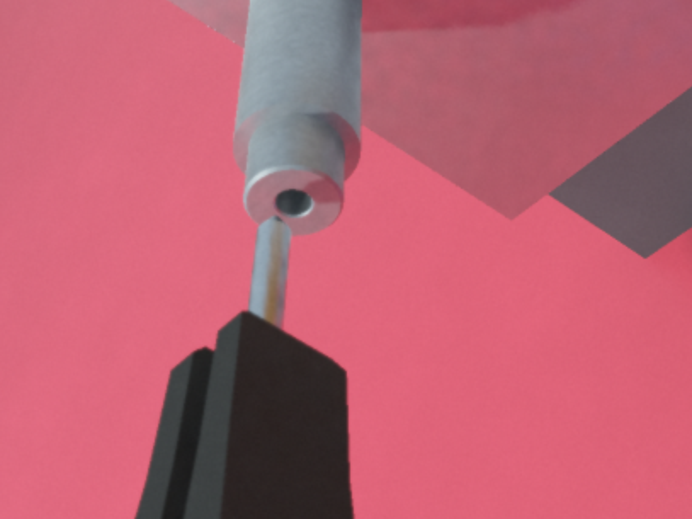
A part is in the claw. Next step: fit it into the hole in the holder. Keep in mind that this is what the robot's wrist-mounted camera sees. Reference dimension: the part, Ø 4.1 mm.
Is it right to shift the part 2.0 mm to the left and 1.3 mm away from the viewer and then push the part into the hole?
No. That move goes the wrong way. Shift the part 2.0 mm to the right and 1.3 mm away from the viewer. Then guide it straight in.
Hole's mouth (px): [293, 203]
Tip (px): [275, 218]
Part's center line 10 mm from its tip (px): [269, 282]
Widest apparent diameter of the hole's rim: 37 px
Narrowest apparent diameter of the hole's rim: 26 px
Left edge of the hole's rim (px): [275, 202]
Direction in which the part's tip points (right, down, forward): [0.02, -0.57, 0.82]
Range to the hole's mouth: 15.7 cm
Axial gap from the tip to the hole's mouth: 3.8 mm
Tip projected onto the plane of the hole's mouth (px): [277, 194]
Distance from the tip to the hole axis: 2.4 mm
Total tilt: 2.1°
